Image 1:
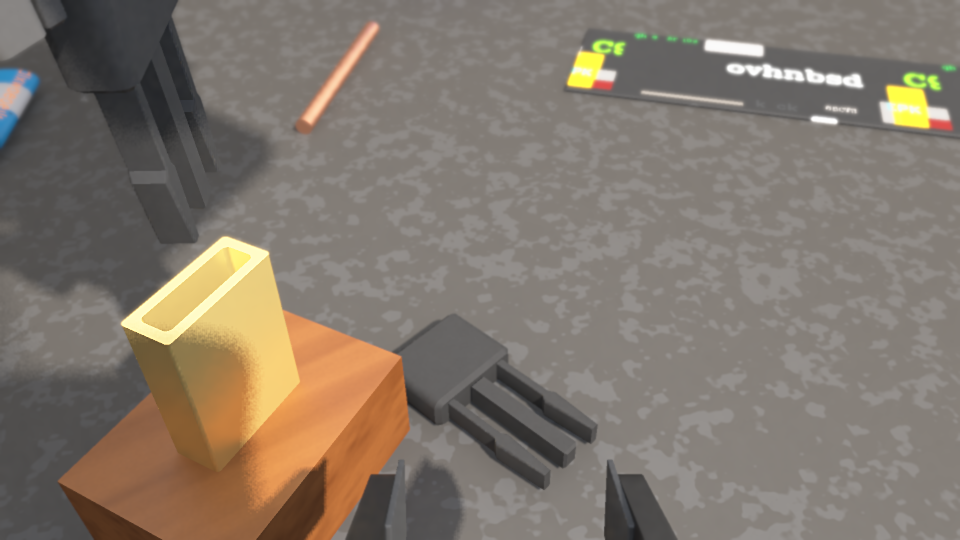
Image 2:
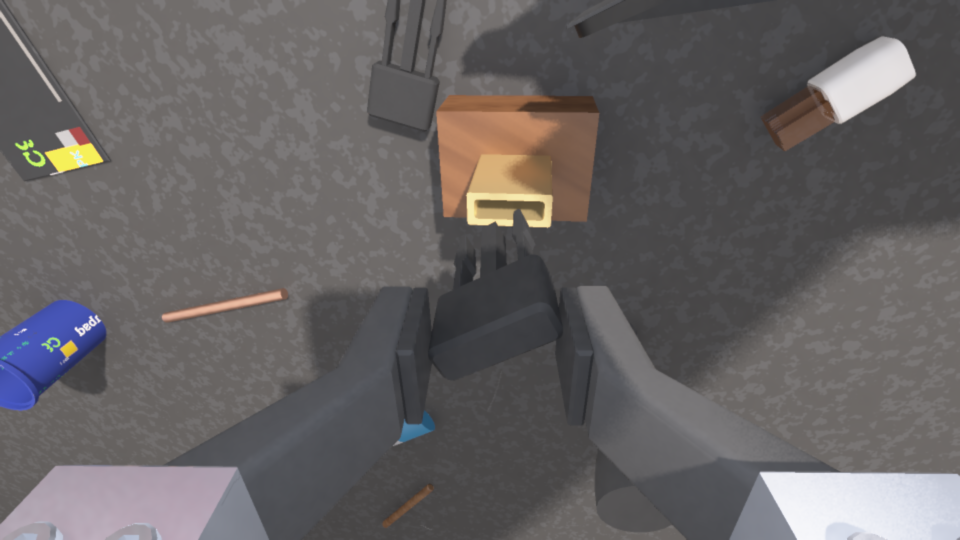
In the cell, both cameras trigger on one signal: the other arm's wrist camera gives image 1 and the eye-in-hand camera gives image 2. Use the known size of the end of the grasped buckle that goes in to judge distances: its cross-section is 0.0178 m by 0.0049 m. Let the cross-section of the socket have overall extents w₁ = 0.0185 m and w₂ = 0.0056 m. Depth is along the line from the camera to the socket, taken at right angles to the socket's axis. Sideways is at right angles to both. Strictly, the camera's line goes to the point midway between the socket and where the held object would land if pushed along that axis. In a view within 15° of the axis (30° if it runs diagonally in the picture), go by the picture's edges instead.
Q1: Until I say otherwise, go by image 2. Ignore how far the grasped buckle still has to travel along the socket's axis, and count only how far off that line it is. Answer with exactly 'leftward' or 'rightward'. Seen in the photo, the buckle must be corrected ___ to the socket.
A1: rightward

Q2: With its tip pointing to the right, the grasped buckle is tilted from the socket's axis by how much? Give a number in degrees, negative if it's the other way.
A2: -4.9

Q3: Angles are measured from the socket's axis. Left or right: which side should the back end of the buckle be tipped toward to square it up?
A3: Left

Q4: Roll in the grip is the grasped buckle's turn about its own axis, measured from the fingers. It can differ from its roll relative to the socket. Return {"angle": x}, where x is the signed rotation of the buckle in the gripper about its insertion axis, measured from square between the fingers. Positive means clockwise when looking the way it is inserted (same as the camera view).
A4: {"angle": -27.9}

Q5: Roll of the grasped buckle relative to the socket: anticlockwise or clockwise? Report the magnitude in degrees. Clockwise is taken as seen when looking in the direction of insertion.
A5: 27.9° anticlockwise

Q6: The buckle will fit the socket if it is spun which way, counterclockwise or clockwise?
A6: clockwise

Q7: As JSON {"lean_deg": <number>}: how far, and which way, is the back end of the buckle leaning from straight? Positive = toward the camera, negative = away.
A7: {"lean_deg": 3.3}

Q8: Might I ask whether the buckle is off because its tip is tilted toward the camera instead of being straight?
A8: No

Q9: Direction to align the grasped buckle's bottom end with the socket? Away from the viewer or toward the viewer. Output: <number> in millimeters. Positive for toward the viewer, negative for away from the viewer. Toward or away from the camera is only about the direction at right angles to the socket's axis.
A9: -0.6

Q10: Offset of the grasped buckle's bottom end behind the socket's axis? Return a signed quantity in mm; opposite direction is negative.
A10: -0.6

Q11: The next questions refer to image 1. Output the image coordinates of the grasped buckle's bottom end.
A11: (191, 202)

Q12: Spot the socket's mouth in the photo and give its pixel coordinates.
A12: (198, 286)

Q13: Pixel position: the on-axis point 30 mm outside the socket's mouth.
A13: (138, 107)

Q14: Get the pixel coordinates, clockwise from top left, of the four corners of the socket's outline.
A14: (138, 320), (225, 245), (253, 256), (167, 333)

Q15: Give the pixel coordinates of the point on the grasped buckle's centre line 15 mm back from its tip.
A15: (157, 112)

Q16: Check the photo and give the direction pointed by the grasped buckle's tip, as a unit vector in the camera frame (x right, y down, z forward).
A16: [0.02, 0.67, 0.74]

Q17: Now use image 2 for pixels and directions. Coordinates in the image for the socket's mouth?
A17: (509, 210)

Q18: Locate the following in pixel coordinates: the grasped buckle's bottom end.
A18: (493, 231)

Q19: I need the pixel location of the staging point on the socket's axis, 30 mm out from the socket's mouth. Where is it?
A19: (499, 272)

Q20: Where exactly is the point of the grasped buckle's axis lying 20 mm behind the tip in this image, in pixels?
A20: (494, 275)

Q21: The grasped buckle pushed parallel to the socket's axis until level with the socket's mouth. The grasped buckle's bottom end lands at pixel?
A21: (498, 206)

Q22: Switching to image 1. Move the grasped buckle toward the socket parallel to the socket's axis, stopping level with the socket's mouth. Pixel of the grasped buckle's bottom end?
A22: (215, 278)

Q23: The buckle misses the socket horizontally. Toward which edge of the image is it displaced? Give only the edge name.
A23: right

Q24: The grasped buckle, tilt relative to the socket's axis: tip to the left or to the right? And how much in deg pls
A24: 2.7° right

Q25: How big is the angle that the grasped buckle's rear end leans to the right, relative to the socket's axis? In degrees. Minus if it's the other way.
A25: -2.7

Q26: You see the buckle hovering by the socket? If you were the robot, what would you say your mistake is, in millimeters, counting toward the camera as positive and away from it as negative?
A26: -0.8 mm

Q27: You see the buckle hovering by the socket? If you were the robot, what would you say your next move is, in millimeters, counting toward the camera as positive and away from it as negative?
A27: +0.8 mm
